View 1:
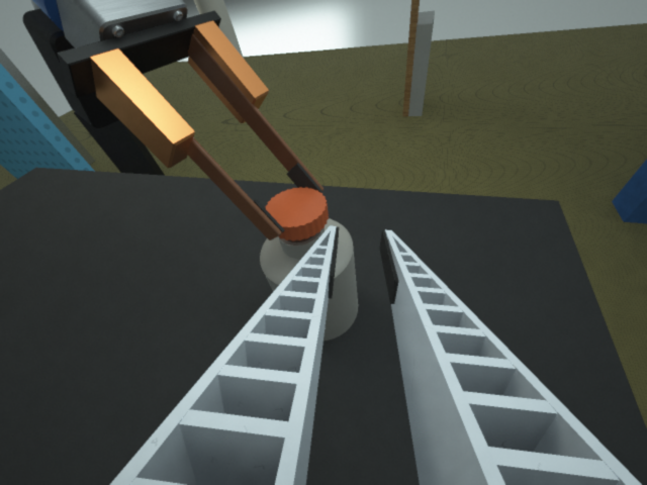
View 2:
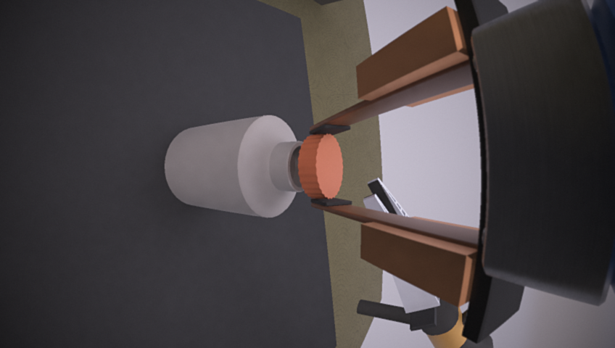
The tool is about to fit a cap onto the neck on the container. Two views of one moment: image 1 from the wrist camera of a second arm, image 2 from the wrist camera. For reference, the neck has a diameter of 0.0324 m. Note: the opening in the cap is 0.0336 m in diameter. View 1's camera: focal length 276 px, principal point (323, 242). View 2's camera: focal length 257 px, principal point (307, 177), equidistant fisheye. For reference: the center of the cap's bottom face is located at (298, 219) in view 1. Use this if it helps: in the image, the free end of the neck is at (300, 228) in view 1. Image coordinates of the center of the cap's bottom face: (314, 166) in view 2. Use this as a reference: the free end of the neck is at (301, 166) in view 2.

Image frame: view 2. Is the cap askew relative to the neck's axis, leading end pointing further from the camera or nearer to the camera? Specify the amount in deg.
Further, 0.1°

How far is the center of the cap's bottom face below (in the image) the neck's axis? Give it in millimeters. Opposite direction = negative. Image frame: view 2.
0

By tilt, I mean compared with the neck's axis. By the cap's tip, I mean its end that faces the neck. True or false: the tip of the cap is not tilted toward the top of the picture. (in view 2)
True

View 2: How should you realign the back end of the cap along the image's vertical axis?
Tilt it down
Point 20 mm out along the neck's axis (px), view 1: (293, 205)
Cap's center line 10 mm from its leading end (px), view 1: (295, 207)
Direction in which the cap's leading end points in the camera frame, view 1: [0.12, 0.69, 0.72]
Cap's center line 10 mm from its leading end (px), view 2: (329, 166)
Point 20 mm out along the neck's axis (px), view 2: (330, 166)
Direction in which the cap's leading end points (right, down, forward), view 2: [-0.87, 0.01, 0.49]
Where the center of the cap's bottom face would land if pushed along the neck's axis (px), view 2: (302, 166)
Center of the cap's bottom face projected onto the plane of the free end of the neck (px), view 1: (301, 228)

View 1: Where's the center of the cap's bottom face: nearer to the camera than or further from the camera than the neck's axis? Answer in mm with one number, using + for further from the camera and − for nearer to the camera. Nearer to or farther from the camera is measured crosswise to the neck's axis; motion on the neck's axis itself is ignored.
-1
